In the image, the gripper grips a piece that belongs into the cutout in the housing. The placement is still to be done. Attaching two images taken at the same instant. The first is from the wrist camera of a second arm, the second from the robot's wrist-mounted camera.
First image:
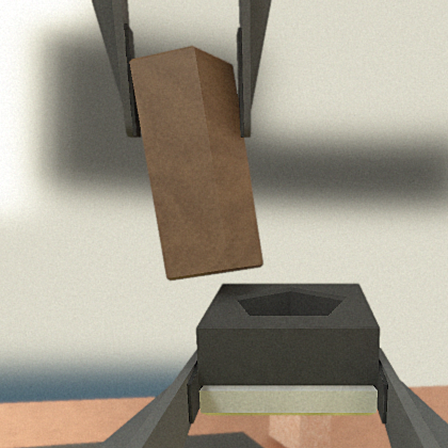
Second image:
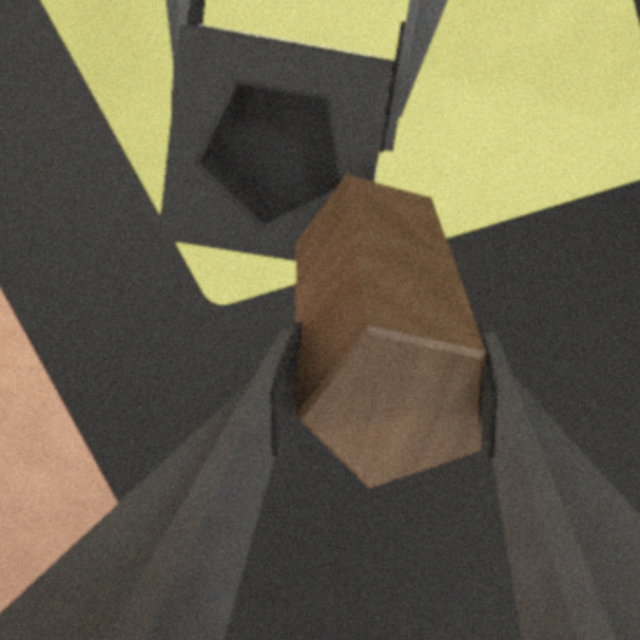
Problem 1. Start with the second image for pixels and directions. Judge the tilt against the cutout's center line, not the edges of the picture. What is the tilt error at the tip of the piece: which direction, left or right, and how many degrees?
Left, 6.4°
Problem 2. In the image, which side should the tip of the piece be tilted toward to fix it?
Right
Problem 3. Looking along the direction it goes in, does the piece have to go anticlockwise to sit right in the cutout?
Yes
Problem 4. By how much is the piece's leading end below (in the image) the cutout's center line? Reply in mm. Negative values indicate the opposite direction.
17.6
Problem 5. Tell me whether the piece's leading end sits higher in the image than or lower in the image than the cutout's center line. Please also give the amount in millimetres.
lower, 17.6 mm
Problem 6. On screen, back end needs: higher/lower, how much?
Higher, 12.4°
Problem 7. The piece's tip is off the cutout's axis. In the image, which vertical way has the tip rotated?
Up
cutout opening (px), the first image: [289, 301]
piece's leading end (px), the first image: [212, 274]
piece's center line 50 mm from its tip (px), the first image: [184, 105]
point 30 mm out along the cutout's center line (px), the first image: [289, 191]
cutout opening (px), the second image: [272, 153]
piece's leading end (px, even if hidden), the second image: [371, 238]
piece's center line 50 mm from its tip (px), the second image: [394, 370]
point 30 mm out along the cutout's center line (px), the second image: [247, 176]
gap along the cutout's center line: 4.7 mm
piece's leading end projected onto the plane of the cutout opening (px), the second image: [372, 233]
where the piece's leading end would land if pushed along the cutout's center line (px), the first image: [213, 289]
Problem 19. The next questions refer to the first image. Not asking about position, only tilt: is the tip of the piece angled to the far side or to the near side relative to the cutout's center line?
near side
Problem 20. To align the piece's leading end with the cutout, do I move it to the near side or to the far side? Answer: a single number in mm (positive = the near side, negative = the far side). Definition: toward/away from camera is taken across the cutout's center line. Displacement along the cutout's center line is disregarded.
15.8
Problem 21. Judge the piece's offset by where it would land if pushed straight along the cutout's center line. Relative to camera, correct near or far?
Near
